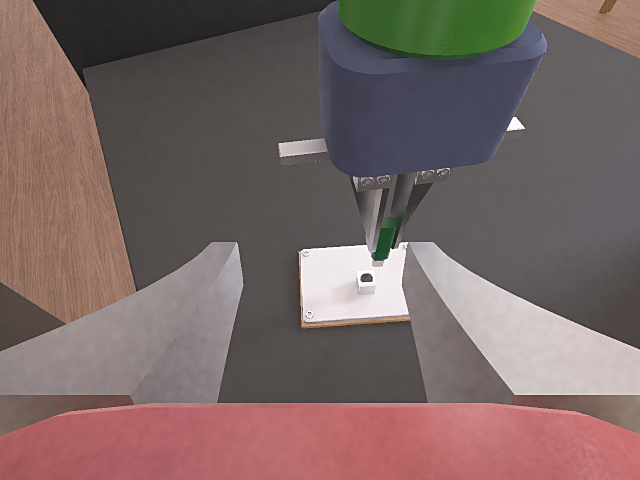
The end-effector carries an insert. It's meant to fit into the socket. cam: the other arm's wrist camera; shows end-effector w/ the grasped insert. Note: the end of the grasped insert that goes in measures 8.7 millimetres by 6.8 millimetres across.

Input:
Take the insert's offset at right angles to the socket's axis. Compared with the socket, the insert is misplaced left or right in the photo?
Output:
Right

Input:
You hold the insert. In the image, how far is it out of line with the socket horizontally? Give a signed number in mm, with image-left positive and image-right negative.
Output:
-6.1 mm

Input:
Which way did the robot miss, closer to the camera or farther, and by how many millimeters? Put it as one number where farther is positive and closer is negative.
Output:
+5.2 mm

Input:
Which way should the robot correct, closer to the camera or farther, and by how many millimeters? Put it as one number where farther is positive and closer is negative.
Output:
-5.2 mm
